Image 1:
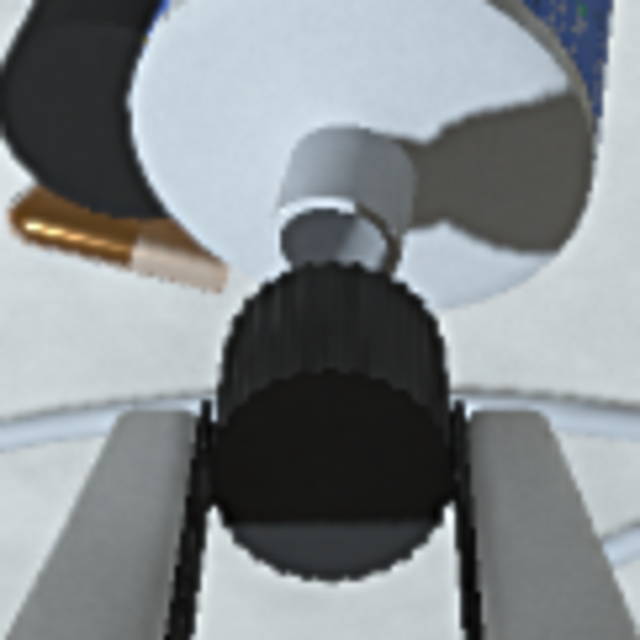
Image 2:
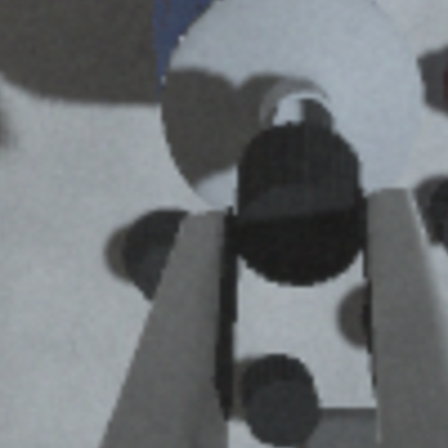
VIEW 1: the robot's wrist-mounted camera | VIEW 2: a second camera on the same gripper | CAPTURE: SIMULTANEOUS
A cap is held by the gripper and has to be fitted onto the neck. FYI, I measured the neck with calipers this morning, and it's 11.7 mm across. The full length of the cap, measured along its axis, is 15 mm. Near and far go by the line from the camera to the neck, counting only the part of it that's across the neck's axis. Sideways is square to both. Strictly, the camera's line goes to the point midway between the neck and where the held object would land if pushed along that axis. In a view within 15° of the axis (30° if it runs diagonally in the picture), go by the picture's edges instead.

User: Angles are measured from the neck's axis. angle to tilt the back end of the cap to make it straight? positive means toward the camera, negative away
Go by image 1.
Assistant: -19°
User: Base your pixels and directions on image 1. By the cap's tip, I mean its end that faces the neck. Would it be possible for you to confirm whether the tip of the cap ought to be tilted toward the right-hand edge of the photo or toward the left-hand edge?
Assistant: It ought to be tilted toward the right-hand edge.
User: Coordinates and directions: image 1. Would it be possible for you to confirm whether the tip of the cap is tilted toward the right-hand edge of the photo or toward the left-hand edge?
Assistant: It is tilted toward the left-hand edge.
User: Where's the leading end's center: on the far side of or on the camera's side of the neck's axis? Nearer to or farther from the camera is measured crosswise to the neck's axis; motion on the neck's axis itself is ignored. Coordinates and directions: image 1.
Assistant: camera's side
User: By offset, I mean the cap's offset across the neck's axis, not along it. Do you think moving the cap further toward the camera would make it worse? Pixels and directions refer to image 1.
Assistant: Yes
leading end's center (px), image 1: (334, 361)
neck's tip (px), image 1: (333, 248)
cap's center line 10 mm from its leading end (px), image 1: (332, 434)
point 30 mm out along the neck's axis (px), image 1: (259, 545)
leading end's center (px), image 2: (299, 172)
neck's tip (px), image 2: (303, 128)
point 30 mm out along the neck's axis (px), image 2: (330, 186)
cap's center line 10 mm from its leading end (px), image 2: (299, 213)
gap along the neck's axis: 14.1 mm
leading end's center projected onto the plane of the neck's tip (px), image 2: (288, 145)
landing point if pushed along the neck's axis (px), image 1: (364, 232)
